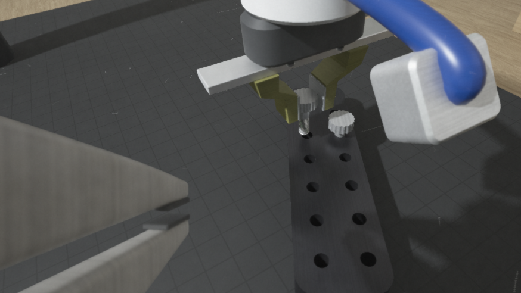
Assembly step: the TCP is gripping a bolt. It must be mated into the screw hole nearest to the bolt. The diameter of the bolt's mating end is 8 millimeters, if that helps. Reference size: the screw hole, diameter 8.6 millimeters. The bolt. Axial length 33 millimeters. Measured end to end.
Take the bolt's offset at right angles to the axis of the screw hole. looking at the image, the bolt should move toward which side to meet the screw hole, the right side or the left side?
the right side
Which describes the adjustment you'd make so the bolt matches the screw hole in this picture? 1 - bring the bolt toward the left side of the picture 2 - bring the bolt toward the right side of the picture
2
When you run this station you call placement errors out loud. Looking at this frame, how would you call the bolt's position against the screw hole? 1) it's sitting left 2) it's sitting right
1
